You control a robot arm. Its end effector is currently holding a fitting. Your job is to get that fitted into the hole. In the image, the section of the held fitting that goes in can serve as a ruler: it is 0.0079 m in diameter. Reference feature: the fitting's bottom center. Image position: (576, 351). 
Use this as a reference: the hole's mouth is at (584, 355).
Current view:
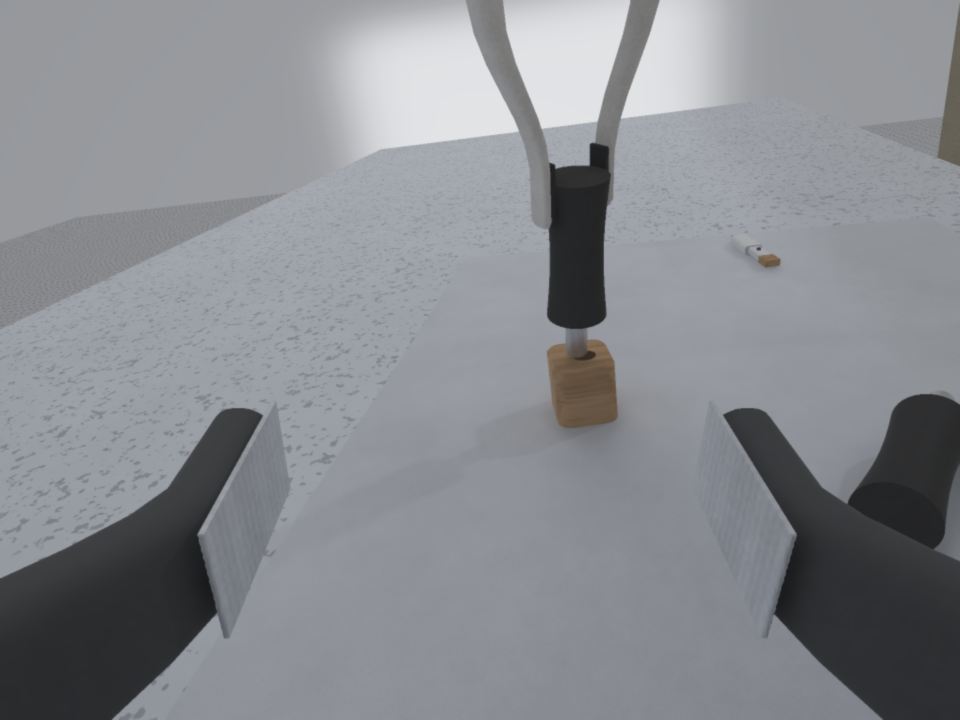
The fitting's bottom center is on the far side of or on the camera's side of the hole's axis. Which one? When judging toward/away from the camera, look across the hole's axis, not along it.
camera's side
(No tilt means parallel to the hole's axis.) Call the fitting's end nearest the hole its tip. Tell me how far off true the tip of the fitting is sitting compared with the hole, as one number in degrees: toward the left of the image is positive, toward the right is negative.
4°
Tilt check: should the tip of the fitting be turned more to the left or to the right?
right
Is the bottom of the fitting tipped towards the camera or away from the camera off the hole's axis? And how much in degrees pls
9 deg away
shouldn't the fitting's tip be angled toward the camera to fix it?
yes
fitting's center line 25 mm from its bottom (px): (576, 291)
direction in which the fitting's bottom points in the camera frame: [0.08, 0.83, 0.56]
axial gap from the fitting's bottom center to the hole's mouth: 2.4 mm
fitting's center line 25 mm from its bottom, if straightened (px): (570, 287)
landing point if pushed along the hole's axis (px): (577, 357)
